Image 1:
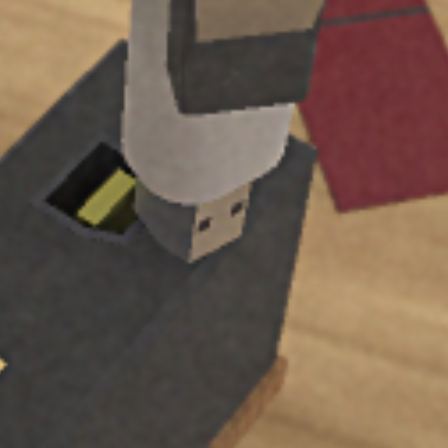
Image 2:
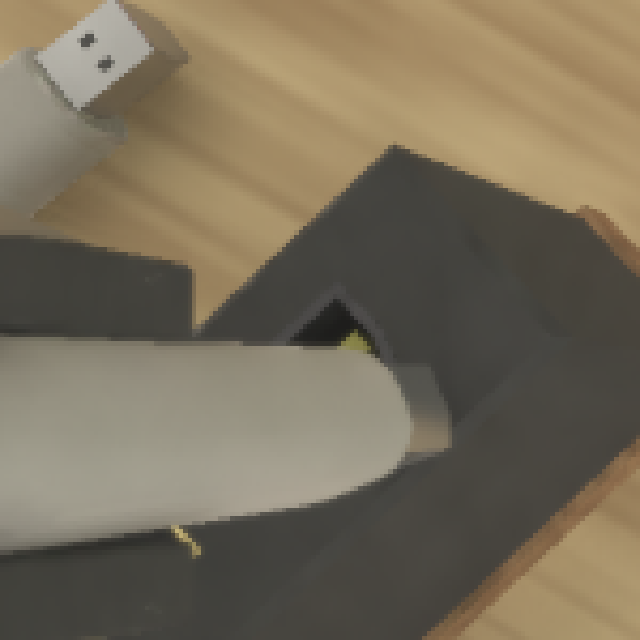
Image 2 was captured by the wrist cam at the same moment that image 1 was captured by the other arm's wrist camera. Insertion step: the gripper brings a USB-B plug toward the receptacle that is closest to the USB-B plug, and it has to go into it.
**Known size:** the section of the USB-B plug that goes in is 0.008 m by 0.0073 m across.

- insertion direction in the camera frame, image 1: [-0.01, 0.58, 0.82]
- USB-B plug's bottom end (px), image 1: (192, 221)
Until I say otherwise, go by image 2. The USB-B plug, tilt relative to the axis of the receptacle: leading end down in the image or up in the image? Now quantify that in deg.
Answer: up, 2.5°
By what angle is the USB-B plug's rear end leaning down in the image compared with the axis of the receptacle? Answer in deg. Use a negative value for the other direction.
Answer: 2.5
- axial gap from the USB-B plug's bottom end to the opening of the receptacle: 0.8 mm
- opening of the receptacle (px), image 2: (331, 364)
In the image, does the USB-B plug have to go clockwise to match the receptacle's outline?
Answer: No.
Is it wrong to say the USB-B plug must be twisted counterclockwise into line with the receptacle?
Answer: No
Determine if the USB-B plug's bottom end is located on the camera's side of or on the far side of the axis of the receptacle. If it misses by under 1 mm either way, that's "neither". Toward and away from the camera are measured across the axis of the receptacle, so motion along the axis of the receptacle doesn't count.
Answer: camera's side
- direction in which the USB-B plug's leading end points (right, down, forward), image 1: [-0.04, 0.54, 0.84]
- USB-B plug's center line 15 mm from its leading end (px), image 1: (206, 123)
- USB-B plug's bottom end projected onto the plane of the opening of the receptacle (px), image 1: (191, 226)
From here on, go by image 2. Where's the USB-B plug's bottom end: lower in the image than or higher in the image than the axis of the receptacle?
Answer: lower
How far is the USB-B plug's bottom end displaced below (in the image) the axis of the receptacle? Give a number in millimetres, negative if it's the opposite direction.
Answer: 4.7
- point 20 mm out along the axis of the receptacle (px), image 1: (108, 47)
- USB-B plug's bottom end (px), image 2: (405, 421)
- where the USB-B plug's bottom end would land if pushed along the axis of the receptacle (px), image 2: (410, 421)
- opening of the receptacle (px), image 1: (107, 192)
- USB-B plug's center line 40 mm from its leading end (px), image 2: (51, 444)
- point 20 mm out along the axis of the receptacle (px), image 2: (170, 349)
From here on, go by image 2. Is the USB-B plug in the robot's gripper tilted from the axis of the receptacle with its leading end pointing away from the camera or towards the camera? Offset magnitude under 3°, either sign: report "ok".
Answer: ok
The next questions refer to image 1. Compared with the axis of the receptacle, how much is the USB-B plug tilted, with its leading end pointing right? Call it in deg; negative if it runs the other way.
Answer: -1.7
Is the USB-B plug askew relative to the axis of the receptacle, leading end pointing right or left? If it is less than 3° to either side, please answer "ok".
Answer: ok
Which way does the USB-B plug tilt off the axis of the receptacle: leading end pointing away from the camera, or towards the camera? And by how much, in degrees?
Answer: away, 2.2°
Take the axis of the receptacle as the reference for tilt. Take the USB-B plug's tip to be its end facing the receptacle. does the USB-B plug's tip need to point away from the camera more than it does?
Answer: no
